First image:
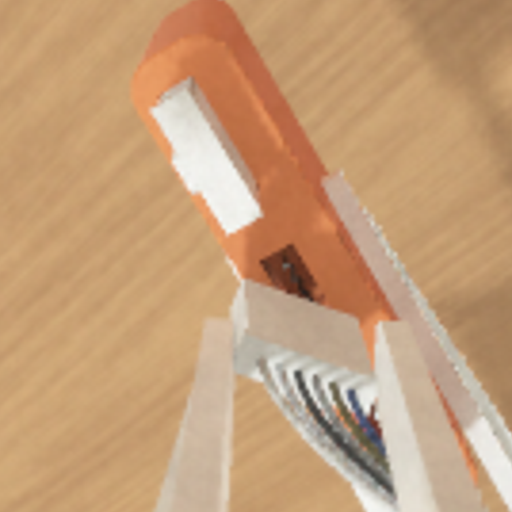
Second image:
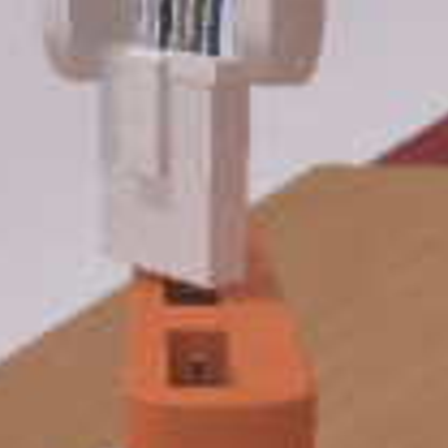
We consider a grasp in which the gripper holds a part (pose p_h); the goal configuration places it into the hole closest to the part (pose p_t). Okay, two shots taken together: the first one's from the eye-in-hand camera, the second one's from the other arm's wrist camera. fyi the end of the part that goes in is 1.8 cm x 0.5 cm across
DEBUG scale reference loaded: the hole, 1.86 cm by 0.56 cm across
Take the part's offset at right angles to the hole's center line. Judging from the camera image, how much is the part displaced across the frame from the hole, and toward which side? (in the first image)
2.1 mm toward the left
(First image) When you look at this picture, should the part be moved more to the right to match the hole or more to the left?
right
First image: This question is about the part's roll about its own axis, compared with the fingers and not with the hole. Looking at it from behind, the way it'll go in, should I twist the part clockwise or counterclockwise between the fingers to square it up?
counterclockwise
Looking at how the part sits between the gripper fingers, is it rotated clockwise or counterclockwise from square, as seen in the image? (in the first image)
Clockwise
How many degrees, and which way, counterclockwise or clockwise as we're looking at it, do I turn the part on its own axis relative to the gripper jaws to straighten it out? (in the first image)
21 degrees counterclockwise
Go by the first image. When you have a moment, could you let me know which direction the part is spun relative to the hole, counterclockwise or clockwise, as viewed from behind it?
Counterclockwise
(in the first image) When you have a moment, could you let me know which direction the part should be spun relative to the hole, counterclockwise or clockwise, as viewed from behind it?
Clockwise
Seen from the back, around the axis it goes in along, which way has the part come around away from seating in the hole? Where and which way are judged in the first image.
Counterclockwise
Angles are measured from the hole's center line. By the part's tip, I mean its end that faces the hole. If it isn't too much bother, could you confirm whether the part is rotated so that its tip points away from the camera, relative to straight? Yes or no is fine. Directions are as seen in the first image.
No
